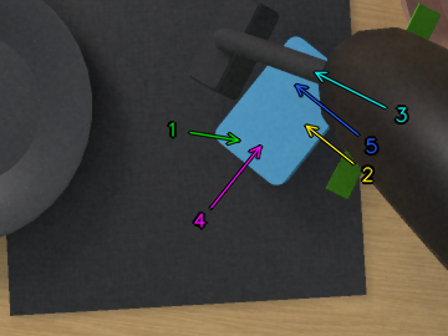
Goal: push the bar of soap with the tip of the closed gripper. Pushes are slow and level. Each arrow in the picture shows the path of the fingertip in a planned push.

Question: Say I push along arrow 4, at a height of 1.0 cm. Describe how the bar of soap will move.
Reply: It slides along with almost no turn.
